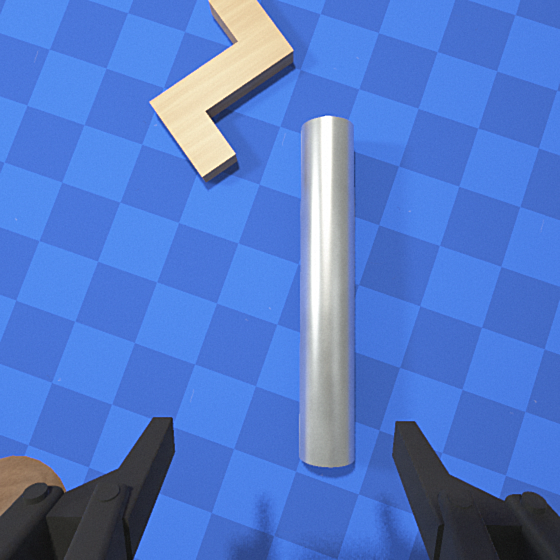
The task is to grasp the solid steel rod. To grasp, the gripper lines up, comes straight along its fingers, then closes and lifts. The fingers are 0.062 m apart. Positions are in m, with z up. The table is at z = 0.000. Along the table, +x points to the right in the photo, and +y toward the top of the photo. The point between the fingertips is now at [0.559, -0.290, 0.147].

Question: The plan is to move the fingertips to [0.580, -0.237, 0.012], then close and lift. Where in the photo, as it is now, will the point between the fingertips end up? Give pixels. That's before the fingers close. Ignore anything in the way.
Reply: [319, 279]

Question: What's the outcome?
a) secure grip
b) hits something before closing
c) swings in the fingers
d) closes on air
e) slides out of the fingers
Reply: a

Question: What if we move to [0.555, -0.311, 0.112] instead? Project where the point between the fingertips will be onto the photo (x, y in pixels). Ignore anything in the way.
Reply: [273, 465]

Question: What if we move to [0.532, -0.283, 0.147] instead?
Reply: [190, 408]

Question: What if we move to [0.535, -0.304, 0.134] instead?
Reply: [206, 468]

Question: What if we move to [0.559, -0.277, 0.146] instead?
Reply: [283, 387]
